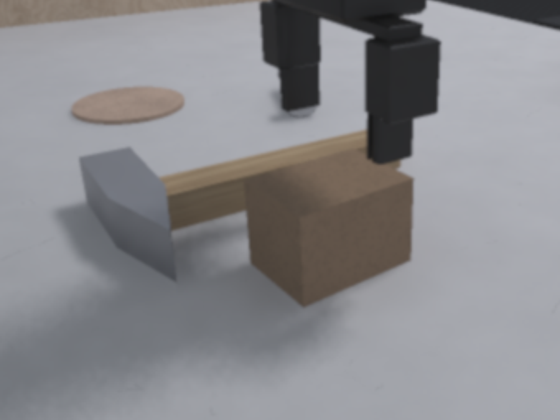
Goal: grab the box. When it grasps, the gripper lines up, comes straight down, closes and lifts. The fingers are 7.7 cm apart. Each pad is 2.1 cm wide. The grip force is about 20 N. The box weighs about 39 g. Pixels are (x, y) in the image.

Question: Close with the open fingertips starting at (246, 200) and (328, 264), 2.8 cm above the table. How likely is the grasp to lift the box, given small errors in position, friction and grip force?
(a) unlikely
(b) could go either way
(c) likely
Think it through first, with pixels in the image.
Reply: Way in: clear.
The fingers overlap it by 1.9 cm from their tips.
Width at the pads: 4.9 cm
Once gripped, the pads press on it head-on.
Weight: about 39 g
Center of mass: (330, 221), 2.8 cm horizontally from the middle of where it's gripped
The pads can hold that.
Answer: c
